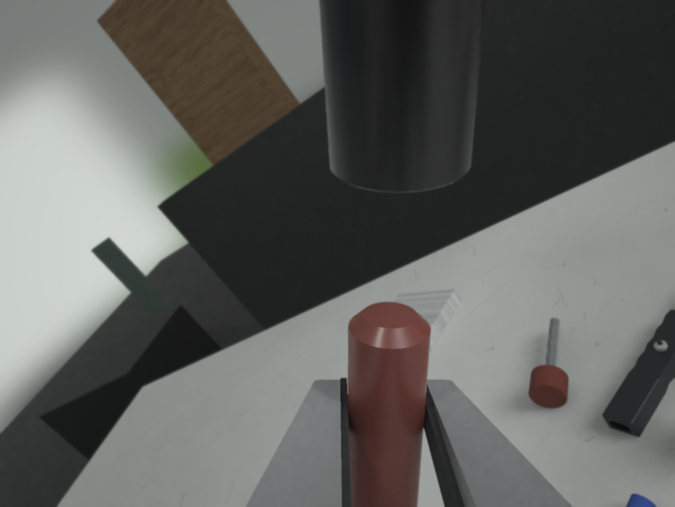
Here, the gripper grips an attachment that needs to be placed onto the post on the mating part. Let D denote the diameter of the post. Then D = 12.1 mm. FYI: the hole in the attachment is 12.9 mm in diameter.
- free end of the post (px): (389,314)
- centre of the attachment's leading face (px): (399,163)
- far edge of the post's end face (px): (390,301)
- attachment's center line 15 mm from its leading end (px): (400,37)
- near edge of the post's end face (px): (389,328)
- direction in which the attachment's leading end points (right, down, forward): [0.05, 0.84, 0.53]
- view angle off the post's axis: 62°
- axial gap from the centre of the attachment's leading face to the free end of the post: 22.6 mm
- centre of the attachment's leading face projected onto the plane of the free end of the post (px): (392,320)

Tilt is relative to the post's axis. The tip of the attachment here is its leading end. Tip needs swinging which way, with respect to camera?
Toward the camera.

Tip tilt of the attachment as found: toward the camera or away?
As found, the tip is tilted 10° away from the camera.

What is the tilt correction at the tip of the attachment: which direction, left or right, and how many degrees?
Left, 2°

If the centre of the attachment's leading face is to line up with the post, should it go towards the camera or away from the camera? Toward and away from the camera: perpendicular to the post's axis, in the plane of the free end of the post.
away

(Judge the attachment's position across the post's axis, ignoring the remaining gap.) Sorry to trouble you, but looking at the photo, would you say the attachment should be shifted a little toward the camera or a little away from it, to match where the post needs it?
away
